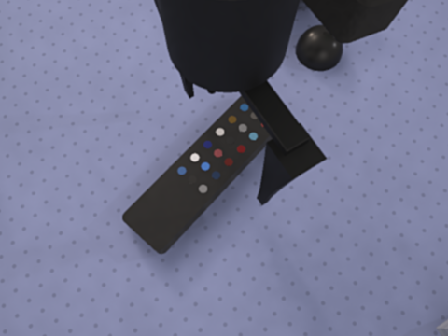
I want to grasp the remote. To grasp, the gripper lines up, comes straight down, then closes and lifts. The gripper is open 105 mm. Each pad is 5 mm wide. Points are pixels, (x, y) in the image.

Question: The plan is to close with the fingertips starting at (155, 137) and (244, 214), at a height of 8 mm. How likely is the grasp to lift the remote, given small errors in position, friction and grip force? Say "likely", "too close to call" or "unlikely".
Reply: likely
